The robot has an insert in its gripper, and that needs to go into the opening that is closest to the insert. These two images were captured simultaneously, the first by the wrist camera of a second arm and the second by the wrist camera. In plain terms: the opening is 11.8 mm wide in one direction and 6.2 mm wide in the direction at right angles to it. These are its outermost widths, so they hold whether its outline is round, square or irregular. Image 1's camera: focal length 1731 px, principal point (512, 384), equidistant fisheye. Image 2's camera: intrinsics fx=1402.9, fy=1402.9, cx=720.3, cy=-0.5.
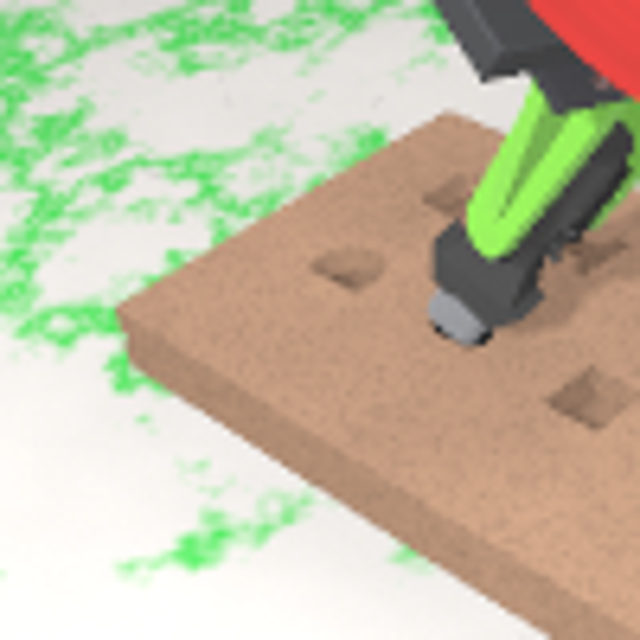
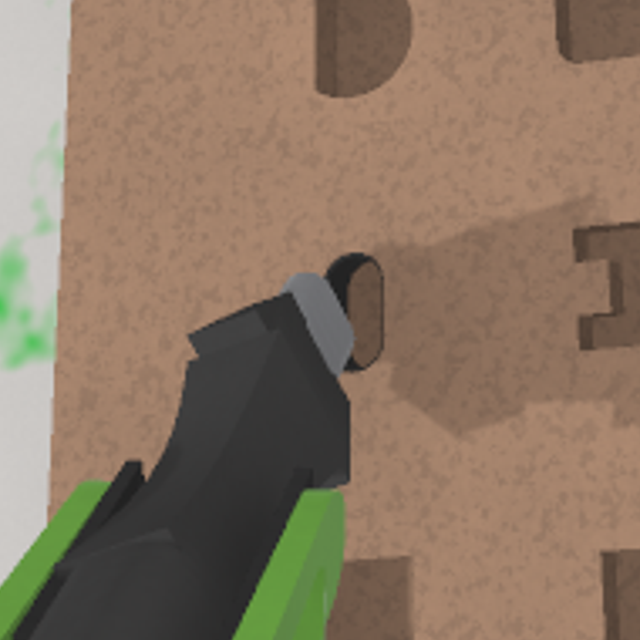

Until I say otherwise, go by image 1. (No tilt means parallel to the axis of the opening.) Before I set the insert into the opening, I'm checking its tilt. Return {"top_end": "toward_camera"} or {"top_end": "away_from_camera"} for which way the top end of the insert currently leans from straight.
{"top_end": "toward_camera"}
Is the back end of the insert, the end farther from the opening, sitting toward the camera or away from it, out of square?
Toward the camera
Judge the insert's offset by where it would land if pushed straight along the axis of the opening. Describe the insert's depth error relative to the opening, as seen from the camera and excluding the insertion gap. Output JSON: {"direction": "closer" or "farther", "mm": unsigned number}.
{"direction": "closer", "mm": 1.5}
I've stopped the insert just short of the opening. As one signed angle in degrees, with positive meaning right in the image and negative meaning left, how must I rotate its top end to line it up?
-26°
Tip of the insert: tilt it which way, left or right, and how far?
26° to the right
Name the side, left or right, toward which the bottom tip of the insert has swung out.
left
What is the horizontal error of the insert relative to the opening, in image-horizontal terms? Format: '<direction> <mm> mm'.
left 1.7 mm
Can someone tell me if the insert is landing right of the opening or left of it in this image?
It's landing left of it.
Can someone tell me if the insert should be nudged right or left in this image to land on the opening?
It should be nudged right.
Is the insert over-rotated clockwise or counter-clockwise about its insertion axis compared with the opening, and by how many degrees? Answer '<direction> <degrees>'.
counter-clockwise 13
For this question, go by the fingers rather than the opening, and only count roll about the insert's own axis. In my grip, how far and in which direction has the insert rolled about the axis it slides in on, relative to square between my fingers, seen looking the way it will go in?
24° counterclockwise
